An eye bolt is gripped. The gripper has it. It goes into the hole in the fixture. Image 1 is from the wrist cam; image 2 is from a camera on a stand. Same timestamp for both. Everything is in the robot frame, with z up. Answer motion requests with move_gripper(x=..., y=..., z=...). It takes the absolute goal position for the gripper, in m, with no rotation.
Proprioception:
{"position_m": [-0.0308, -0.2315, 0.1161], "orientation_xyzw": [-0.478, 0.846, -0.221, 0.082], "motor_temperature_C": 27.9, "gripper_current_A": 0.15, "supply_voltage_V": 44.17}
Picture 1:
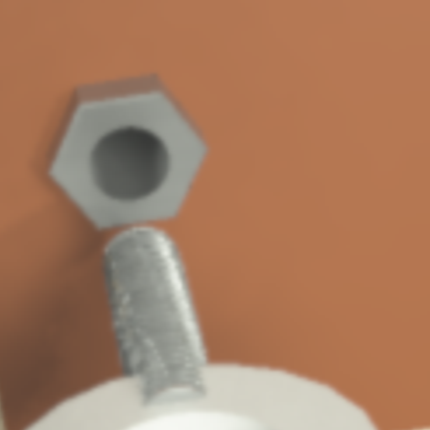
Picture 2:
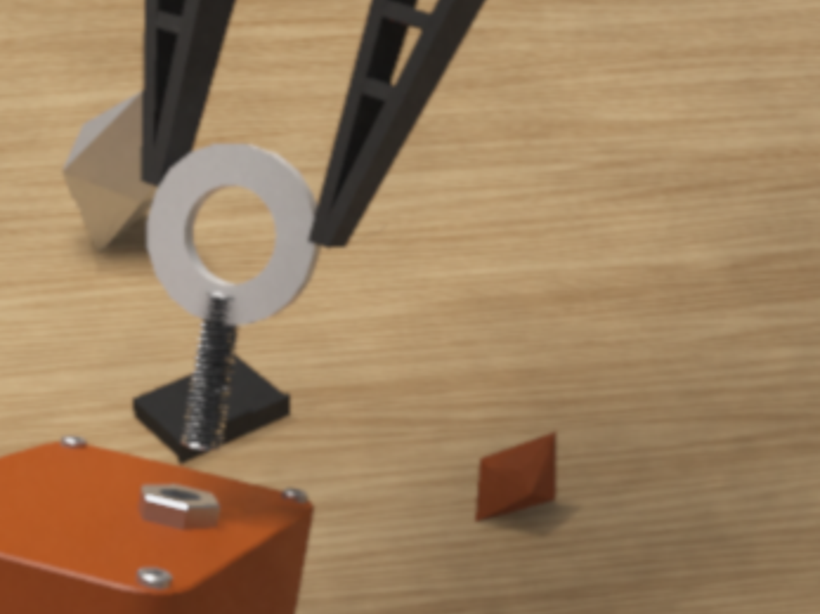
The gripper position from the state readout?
[-0.0308, -0.2315, 0.1161]
